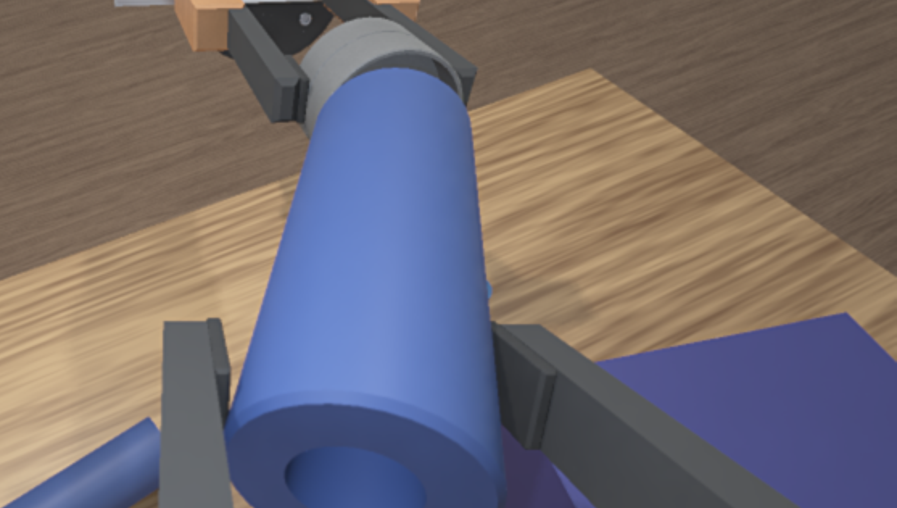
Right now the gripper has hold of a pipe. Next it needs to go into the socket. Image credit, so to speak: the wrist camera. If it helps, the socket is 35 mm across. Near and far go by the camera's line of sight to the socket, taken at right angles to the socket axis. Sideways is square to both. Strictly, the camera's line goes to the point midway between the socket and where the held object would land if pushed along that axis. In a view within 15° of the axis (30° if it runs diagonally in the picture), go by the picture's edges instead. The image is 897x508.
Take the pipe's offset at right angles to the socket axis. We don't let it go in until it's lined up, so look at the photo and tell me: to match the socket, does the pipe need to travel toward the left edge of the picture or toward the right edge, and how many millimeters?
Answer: Toward the right edge, 2.9 mm
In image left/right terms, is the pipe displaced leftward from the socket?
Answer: Yes
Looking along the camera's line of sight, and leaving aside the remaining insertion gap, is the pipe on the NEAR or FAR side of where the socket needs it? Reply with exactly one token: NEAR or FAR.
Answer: NEAR
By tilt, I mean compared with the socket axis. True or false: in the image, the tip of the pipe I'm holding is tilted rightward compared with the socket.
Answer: True
